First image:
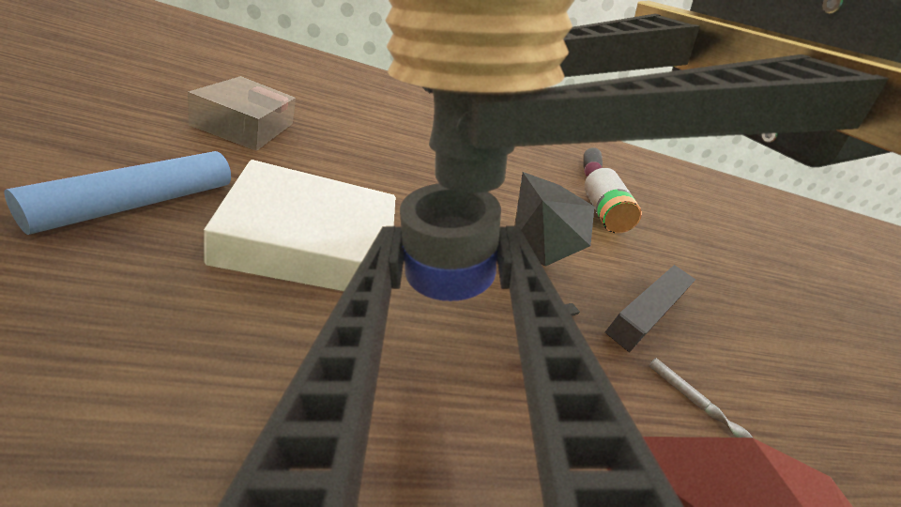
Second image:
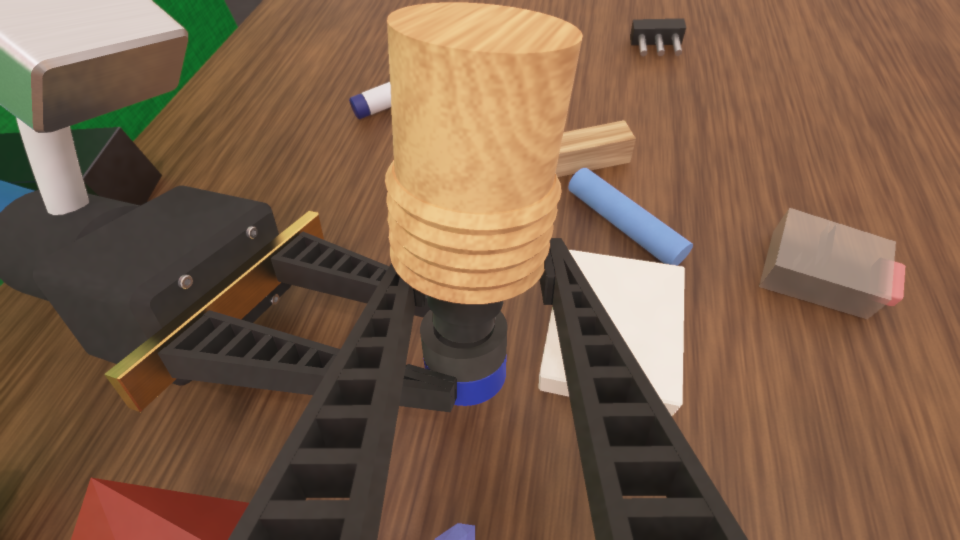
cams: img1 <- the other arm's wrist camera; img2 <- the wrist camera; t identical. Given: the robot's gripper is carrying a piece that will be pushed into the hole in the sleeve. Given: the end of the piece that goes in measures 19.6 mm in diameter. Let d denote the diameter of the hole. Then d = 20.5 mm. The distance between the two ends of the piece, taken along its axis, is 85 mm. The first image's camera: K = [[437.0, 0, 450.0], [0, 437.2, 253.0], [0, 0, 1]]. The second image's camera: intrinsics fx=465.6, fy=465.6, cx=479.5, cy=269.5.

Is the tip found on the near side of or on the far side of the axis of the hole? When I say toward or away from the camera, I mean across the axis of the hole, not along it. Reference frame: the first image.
Far side

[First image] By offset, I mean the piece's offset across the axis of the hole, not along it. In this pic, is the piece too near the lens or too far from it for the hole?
Too far

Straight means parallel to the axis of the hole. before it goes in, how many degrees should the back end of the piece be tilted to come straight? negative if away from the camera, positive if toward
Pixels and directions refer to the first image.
+6°

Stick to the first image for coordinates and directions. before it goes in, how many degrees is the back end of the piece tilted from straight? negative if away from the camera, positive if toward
-6°

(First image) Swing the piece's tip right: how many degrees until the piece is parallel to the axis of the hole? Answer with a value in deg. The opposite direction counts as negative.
1

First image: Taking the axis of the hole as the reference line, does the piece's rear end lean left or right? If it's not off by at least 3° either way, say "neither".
neither

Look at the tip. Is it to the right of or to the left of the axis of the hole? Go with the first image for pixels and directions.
Right

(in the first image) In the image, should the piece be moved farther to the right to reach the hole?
No
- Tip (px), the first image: [469, 178]
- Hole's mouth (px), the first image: [450, 207]
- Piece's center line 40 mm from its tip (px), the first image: [478, 18]
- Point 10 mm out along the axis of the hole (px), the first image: [450, 176]
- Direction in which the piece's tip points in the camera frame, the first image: [-0.02, 0.84, 0.54]
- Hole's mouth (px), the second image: [463, 326]
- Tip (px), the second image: [463, 320]
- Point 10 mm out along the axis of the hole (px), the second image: [462, 303]
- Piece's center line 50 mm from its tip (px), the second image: [474, 179]
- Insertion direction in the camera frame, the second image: [0.01, 0.80, 0.60]
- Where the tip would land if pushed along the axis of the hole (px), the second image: [464, 338]
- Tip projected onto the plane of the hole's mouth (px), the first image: [469, 203]
